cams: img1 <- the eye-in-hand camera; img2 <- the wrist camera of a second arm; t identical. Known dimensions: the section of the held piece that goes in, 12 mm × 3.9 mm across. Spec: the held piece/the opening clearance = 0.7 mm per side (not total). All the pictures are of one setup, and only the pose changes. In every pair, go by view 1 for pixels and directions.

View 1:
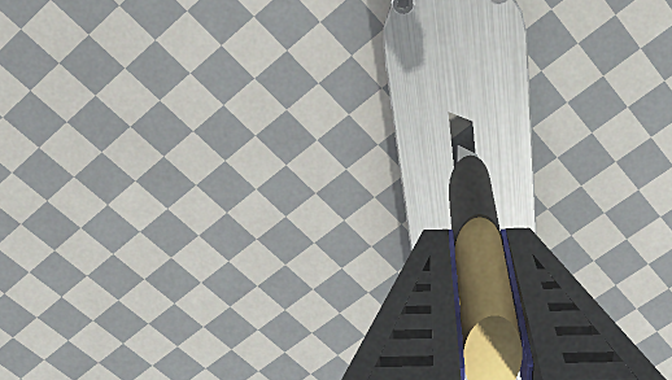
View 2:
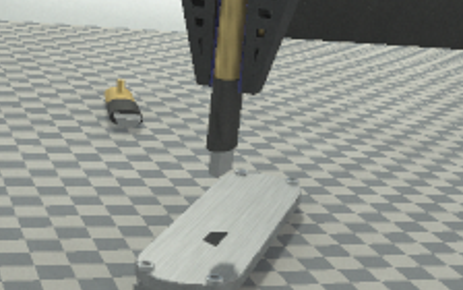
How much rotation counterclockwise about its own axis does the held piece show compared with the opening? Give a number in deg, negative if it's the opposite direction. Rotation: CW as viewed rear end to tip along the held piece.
-5
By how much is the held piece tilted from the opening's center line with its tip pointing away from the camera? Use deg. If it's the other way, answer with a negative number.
0
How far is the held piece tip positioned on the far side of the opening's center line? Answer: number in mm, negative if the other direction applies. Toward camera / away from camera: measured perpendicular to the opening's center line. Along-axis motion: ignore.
-3.3
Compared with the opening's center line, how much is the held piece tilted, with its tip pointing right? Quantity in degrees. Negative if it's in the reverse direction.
0
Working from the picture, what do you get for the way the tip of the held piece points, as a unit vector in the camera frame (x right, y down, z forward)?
[-0.03, -0.43, 0.90]

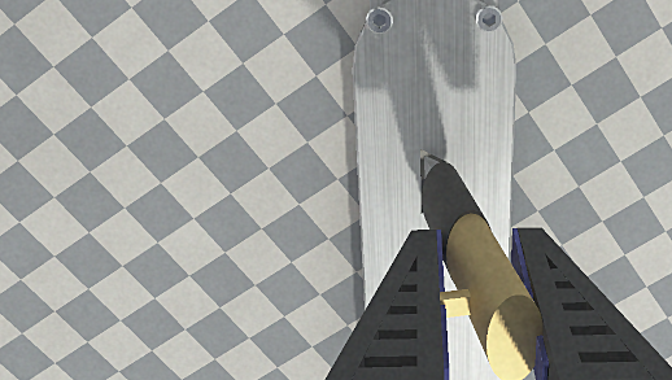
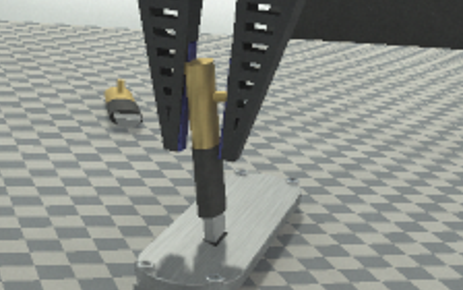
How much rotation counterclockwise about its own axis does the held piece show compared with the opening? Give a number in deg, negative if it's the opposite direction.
0
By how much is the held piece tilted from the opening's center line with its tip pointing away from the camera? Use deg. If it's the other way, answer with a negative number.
+1
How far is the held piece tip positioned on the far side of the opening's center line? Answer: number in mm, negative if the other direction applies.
-0.2
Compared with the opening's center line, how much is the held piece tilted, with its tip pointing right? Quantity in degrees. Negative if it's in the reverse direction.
-10
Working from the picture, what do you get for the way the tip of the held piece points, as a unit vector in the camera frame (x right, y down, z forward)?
[-0.20, -0.34, 0.92]

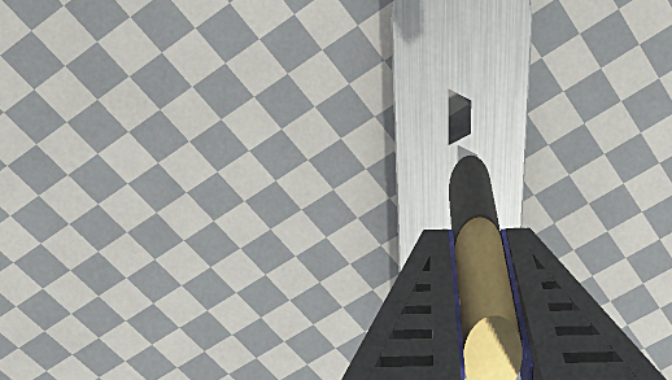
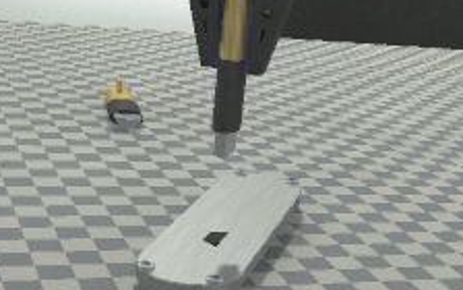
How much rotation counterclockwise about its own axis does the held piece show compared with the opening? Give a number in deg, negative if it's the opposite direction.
0
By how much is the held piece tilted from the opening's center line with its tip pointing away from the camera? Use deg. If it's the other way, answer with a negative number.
0
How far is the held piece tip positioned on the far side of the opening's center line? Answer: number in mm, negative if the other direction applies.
0.0
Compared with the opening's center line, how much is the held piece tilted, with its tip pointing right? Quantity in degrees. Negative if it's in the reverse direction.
0
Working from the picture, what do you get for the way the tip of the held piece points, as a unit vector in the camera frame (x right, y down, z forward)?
[-0.03, -0.43, 0.90]

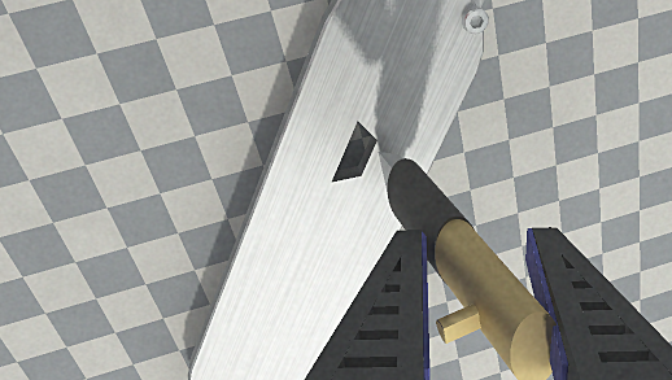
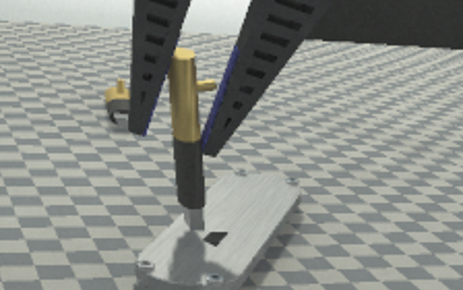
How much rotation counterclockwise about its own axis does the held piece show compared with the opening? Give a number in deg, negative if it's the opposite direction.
+33
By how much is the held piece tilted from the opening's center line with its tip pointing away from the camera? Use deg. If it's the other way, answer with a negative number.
+1
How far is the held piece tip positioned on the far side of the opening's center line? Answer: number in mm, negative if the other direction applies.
+4.9
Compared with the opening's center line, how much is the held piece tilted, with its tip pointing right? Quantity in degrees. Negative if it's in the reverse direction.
-10
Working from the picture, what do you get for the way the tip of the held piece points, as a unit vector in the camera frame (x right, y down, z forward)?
[-0.41, -0.42, 0.81]
